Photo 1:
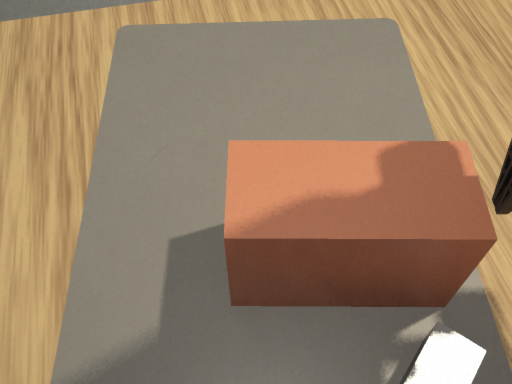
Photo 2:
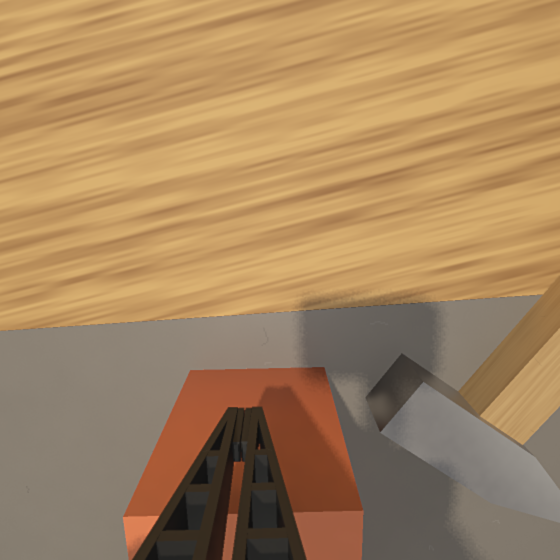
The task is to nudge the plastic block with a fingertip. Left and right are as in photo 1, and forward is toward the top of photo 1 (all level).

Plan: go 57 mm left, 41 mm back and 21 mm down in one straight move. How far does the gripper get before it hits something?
About 15 mm
